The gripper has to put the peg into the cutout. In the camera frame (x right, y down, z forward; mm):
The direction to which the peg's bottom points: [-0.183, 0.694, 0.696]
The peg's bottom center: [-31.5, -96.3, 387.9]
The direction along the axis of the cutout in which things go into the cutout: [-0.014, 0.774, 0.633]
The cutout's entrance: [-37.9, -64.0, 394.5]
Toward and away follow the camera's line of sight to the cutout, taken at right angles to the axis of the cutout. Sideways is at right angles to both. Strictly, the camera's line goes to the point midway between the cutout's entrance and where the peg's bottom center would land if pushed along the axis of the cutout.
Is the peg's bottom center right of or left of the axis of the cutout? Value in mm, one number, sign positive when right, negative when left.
7.4
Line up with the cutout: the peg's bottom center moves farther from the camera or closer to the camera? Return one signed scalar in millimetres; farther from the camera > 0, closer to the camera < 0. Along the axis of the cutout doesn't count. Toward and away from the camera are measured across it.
-14.8
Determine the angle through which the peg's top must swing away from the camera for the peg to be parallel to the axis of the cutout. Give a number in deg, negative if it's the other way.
7
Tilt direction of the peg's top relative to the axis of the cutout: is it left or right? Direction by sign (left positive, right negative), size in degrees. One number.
-9
